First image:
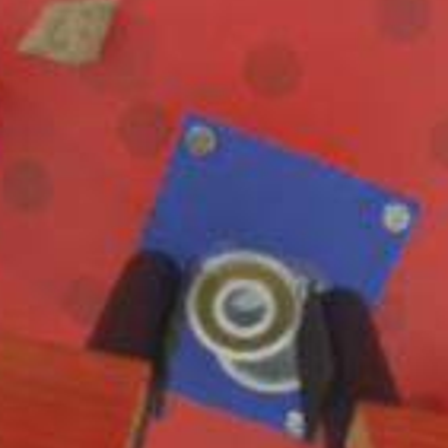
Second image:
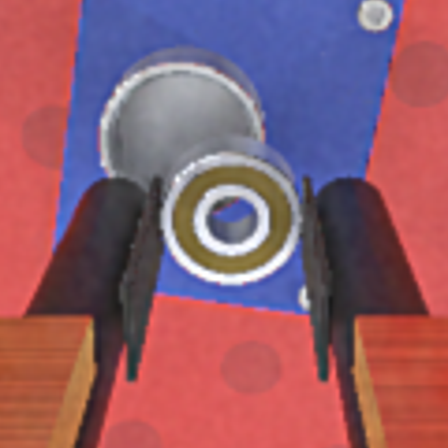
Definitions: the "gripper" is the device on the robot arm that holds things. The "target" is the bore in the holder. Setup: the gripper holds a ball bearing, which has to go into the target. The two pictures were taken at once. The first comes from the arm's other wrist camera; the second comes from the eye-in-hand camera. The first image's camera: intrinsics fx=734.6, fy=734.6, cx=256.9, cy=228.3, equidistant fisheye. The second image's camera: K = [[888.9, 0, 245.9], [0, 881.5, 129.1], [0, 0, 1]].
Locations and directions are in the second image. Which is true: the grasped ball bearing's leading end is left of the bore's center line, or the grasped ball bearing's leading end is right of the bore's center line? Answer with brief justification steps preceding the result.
Leading end at (230, 198), bore at (182, 143)
Gap along the axis ≈ 1.8 mm
Pushed straight in, it lands at (230, 195)
Its miss has a component of 53.2 px right
Scale that way ≈ 5.38 px/mm
Offset = 53.2 / 5.38 = 9.9 mm
Answer: right
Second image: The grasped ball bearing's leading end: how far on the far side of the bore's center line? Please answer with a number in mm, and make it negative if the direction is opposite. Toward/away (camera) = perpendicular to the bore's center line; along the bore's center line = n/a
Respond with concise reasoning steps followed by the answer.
The second image: leading end at (230, 198), bore at (182, 143)
The first image: leading end at (246, 290), bore at (275, 335)
Let g be the gap along the axis, d the offset away from the second image's camera, and s the offset to the right in the second image
s ≈ 9.9 mm
In the second image it looks 8.6 mm out along the axis: 0.31 g + 0.95 d - 0.09 s = 8.6
In the first image it looks -10.2 mm out along the axis: 0.43 g - 0.85 d - 0.3 s = -10.2
Solving: g = 1.8 mm, d = 9.4 mm
Answer: 9.4
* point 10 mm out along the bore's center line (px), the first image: (276, 354)
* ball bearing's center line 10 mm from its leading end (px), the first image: (244, 307)
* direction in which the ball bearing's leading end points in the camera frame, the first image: [0.04, -0.28, 0.96]
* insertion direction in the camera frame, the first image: [0.01, -0.29, 0.96]
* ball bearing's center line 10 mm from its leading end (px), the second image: (232, 219)
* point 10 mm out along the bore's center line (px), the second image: (178, 161)
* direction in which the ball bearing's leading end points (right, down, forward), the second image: [-0.04, -0.29, 0.96]
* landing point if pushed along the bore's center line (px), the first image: (247, 287)
